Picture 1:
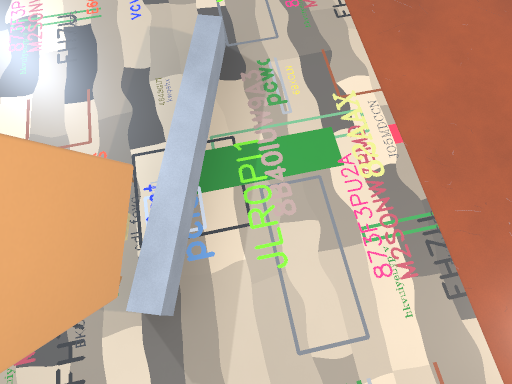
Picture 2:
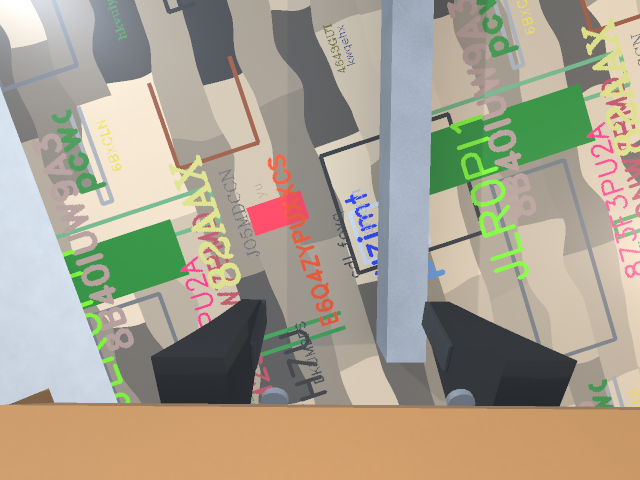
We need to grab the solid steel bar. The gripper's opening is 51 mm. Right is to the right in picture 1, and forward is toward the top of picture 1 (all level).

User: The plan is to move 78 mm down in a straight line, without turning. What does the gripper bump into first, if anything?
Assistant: The solid steel bar
